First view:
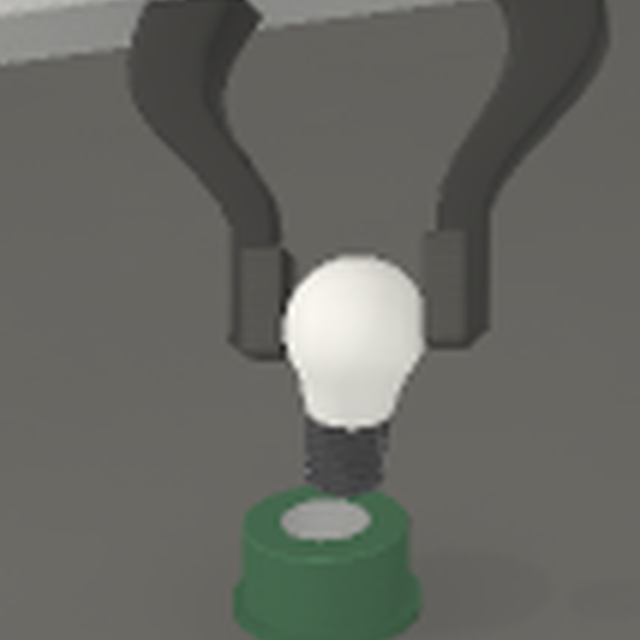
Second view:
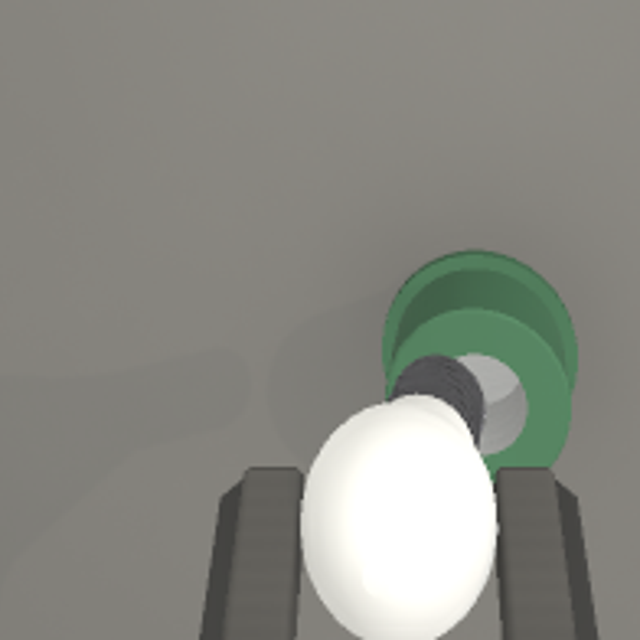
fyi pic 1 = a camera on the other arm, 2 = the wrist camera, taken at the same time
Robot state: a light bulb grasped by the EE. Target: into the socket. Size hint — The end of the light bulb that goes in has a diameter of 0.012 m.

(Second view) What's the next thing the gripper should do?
Swing the light bulb's back end 6.4° right and 5.7° away from the camera, pivoting on its leading end. Shift the light bulb 4.9 mm right and 5.7 mm away from the camera. Then slide it straight in.
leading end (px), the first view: (343, 476)
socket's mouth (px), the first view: (324, 520)
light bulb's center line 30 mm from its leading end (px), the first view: (357, 292)
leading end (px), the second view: (439, 403)
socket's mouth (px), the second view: (477, 404)
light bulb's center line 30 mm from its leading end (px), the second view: (386, 551)
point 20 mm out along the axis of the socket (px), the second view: (474, 506)
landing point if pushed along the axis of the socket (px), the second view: (444, 357)
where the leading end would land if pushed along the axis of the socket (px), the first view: (345, 540)
